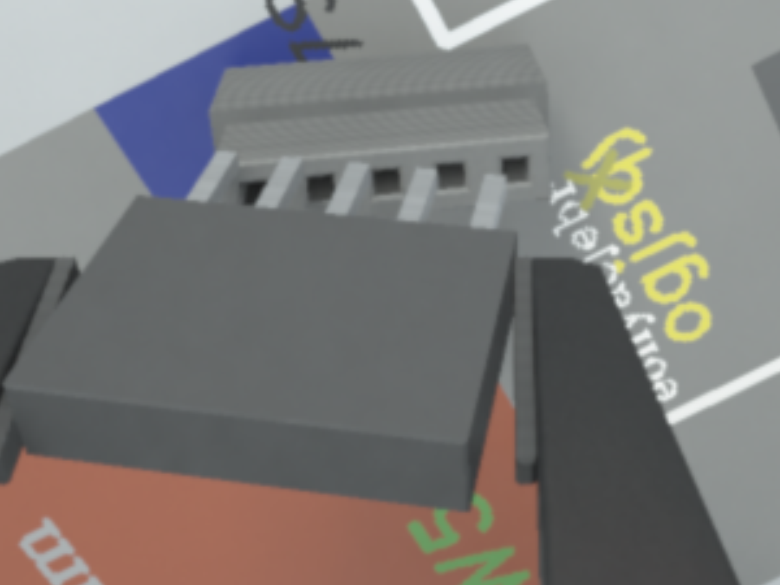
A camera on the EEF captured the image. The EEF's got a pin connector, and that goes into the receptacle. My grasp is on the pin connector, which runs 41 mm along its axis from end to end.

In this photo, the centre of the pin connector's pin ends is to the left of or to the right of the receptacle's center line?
left
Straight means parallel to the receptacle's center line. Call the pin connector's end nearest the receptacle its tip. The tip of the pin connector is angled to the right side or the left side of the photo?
It is angled to the right side.
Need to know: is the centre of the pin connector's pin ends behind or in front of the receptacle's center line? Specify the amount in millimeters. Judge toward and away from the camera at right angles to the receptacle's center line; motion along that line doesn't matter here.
in front, 4 mm
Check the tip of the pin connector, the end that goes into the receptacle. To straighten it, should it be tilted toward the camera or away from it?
Away from it
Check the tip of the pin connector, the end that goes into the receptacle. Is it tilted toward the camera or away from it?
Toward the camera
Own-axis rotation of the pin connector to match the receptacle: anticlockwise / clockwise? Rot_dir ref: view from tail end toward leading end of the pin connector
anticlockwise
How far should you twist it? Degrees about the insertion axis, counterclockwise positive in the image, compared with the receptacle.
+3
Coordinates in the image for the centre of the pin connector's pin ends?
(360, 171)
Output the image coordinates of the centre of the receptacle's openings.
(386, 183)
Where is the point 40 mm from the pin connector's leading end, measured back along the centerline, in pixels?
(238, 439)
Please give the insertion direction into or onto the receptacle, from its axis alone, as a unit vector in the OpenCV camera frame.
[-0.11, -0.31, 0.95]
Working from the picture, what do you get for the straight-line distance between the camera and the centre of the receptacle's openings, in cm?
14.1 cm
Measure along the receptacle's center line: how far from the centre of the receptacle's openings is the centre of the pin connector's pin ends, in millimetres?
6 mm
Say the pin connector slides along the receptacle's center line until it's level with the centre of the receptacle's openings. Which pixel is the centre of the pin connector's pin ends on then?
(360, 152)
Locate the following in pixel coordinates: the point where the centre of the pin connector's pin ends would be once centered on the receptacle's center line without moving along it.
(387, 203)
